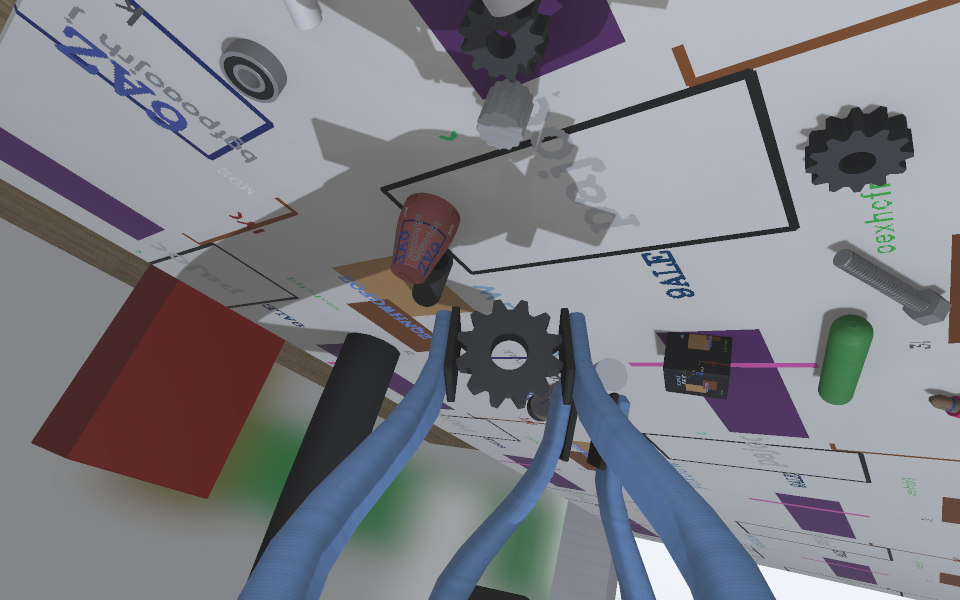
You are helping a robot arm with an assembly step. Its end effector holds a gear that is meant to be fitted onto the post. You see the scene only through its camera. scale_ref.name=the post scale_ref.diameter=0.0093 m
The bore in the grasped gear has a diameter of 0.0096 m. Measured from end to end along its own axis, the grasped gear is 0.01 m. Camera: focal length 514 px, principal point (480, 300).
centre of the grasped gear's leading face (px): (509, 358)
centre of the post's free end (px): (611, 374)
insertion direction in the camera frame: [-0.12, 0.30, 0.95]
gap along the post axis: 2.4 mm
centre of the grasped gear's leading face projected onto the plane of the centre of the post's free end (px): (507, 359)
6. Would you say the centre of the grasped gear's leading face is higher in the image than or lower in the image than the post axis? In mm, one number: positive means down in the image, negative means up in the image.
-3.4
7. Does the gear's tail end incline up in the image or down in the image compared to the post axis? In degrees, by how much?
0 deg
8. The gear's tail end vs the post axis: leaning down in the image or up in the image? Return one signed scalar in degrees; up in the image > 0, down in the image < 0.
0
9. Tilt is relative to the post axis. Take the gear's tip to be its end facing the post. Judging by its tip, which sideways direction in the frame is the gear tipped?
Right
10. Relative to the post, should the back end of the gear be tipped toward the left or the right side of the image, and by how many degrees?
Toward the right side, 10 degrees
